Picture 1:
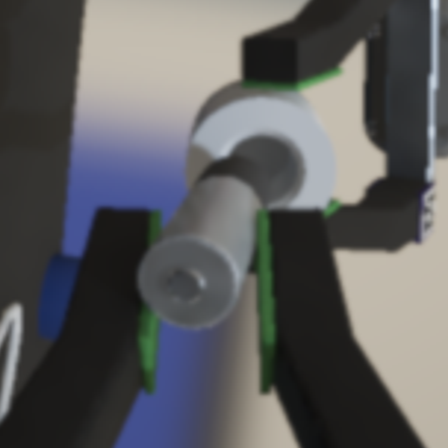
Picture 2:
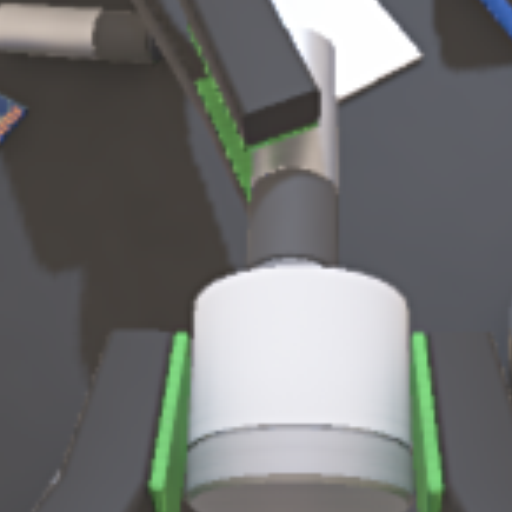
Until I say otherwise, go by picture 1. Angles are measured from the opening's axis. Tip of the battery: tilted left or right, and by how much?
Right by 7.9°
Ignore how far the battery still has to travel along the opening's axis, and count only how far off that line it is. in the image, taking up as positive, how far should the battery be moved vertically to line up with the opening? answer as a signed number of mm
+1.6 mm
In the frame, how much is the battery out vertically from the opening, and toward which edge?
1.6 mm, toward the bottom edge
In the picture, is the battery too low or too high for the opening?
It's too low in the picture.
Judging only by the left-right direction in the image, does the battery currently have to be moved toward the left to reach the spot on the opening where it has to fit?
No
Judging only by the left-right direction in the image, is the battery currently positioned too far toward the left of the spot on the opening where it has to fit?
Yes
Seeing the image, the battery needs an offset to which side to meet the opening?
The right
